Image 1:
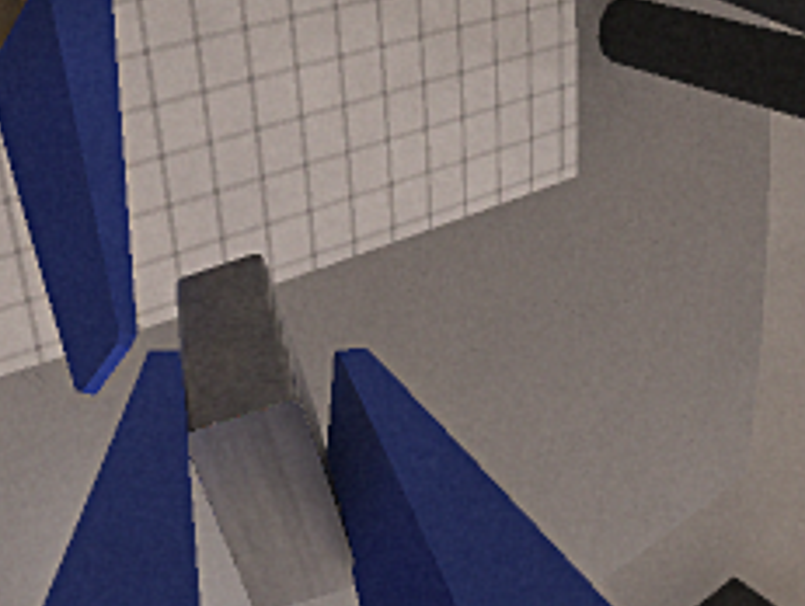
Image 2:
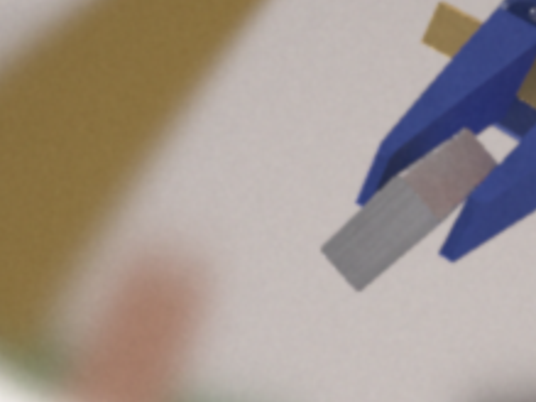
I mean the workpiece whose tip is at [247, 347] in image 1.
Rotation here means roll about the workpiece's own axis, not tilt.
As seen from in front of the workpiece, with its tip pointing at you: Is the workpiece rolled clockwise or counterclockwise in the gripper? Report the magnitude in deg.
20 degrees clockwise

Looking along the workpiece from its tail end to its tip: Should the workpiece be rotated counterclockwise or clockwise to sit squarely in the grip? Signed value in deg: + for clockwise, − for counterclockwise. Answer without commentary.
20
